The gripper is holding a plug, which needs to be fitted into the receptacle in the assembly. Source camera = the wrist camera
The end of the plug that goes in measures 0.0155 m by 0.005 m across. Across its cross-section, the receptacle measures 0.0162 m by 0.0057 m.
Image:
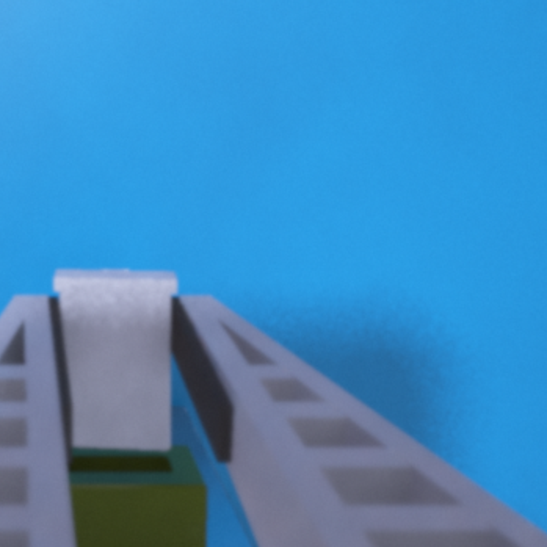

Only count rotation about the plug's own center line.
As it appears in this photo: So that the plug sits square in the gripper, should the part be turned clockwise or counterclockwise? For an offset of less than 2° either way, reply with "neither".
counterclockwise
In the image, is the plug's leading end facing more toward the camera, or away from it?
away
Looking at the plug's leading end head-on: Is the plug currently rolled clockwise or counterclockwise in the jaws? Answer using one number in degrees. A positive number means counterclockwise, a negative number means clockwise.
5.7
